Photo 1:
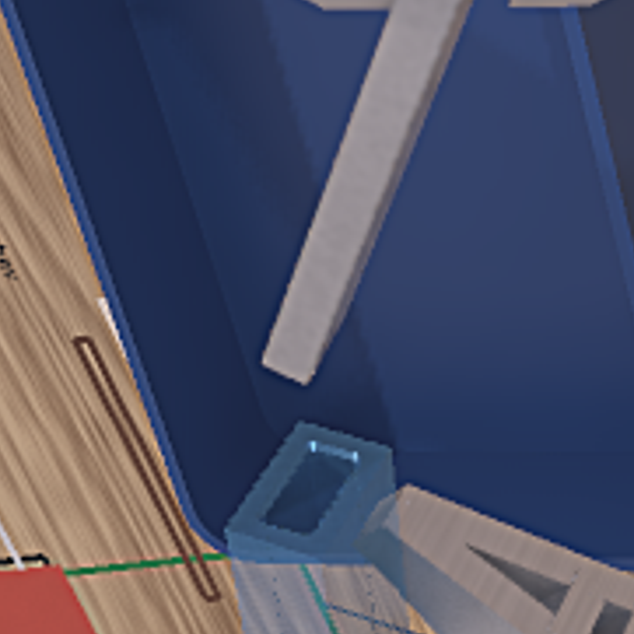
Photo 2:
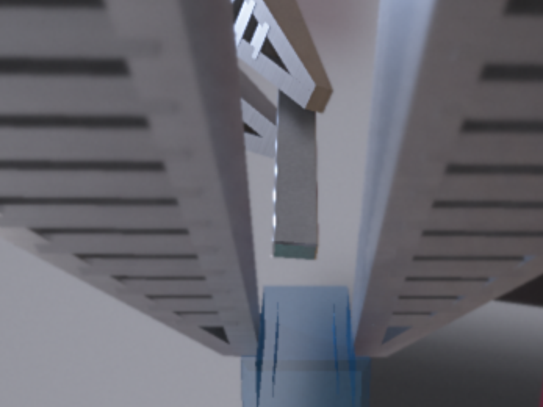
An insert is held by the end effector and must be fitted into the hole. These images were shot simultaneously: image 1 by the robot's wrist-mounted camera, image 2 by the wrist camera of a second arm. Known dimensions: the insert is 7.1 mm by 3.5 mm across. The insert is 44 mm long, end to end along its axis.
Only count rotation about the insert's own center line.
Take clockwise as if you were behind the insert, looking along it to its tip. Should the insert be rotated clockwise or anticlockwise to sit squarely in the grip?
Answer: anticlockwise
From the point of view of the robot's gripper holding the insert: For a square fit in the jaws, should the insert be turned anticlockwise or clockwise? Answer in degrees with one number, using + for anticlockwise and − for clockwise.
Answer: 20.5
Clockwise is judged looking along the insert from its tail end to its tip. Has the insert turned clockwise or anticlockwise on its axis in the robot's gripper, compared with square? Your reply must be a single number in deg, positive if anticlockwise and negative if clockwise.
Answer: -20.5
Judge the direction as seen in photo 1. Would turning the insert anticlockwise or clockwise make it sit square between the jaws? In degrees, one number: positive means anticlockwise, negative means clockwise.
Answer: 20.5
